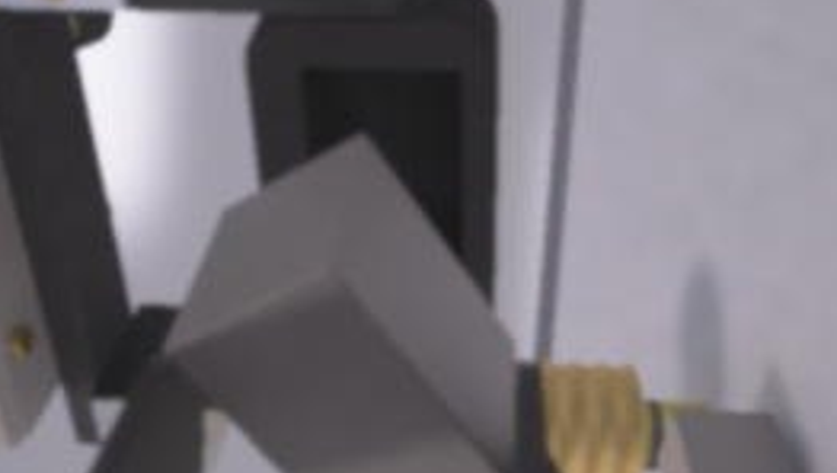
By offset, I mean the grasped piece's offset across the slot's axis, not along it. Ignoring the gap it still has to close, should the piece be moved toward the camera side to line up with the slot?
Yes

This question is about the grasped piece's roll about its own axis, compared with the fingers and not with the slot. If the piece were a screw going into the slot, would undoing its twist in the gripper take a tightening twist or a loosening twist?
It would take a tightening twist of 31.5 degrees.

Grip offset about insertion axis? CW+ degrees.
-31.5°

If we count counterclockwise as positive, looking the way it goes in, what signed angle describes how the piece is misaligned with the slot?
31.5°

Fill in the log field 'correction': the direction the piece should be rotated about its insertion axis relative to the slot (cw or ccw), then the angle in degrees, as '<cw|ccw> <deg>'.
cw 31.5

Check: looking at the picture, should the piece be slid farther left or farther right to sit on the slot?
Farther left

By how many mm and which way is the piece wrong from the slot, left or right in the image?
1 mm right

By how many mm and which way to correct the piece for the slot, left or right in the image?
1 mm left
